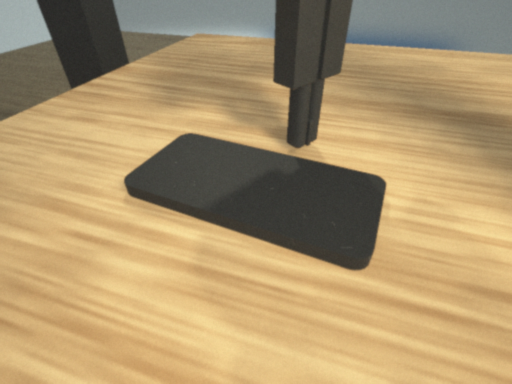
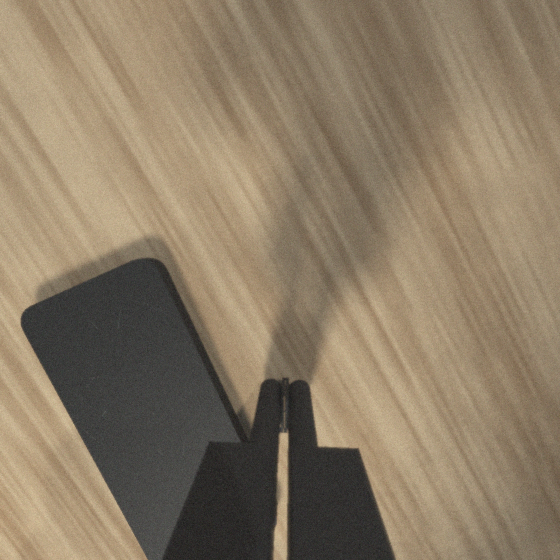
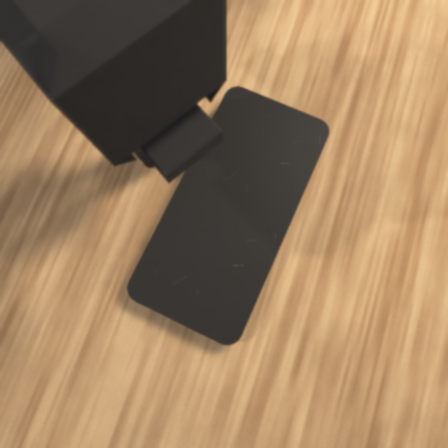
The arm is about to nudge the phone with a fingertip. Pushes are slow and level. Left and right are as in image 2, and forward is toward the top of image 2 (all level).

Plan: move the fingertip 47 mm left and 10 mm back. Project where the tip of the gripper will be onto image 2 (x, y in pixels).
[185, 410]

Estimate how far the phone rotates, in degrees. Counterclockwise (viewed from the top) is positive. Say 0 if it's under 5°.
0

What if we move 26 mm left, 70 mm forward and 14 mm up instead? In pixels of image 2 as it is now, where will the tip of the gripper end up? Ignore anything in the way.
[217, 239]

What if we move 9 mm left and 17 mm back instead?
[265, 425]

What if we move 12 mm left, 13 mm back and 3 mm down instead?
[260, 414]
